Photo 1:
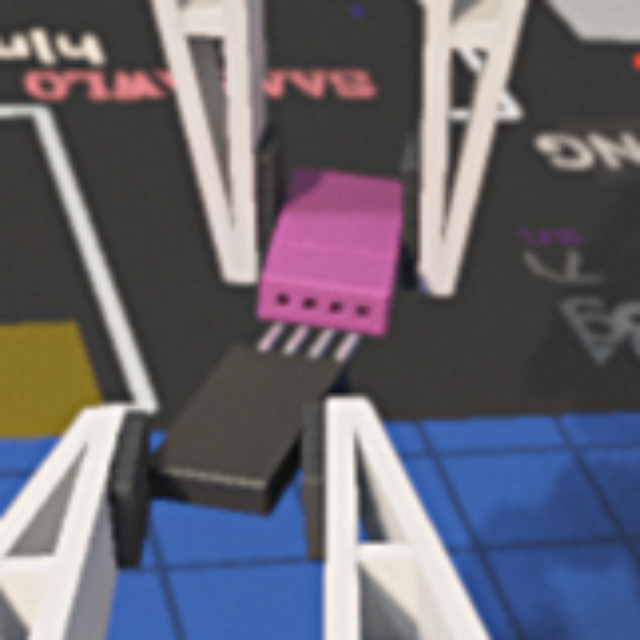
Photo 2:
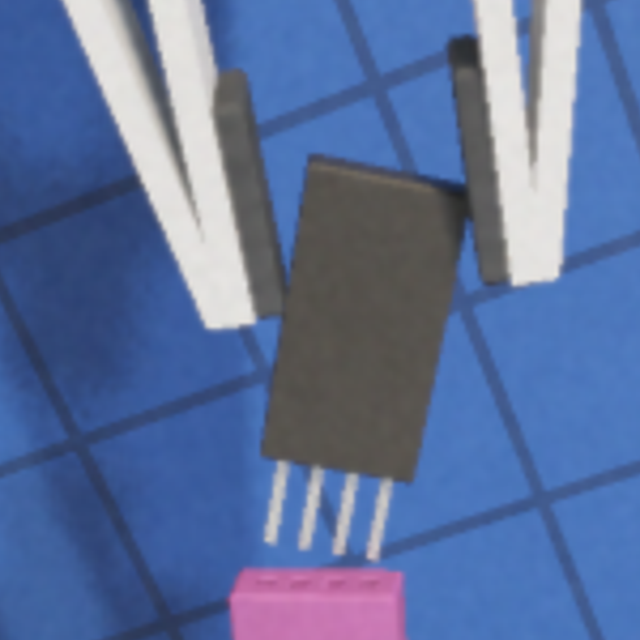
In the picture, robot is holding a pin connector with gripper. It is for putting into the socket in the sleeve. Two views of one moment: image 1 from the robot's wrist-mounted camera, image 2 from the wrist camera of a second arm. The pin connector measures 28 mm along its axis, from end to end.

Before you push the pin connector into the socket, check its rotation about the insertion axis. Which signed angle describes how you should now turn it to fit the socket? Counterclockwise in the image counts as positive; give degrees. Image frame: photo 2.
-9°
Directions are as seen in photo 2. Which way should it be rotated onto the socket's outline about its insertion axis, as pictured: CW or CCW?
CW
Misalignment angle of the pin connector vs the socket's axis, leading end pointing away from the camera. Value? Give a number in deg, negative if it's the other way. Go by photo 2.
-2
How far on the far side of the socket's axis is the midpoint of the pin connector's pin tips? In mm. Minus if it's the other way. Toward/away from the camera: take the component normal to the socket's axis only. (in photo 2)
+2
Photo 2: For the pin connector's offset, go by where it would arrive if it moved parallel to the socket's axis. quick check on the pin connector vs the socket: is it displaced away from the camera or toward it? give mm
away from the camera, 2 mm
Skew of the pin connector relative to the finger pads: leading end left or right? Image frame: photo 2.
left
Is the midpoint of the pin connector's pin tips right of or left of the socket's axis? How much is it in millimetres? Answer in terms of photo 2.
right, 1 mm
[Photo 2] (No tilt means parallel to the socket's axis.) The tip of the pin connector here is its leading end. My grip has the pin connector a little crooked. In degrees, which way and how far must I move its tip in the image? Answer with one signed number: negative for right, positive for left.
-14°
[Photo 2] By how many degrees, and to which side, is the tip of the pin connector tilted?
14° to the left
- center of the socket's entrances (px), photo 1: [323, 307]
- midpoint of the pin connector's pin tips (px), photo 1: [317, 332]
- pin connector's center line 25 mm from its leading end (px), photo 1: [217, 474]
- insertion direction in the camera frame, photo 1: [0.08, -0.53, 0.84]
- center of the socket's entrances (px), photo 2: [316, 581]
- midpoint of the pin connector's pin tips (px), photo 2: [321, 549]
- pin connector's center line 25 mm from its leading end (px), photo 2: [382, 215]
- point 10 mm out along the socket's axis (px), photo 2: [306, 455]
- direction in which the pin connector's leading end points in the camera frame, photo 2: [-0.21, 0.85, 0.48]
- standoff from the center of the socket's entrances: 2 mm
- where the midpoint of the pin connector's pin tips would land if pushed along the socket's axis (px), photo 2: [322, 571]
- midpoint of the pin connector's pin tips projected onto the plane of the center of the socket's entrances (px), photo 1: [319, 323]
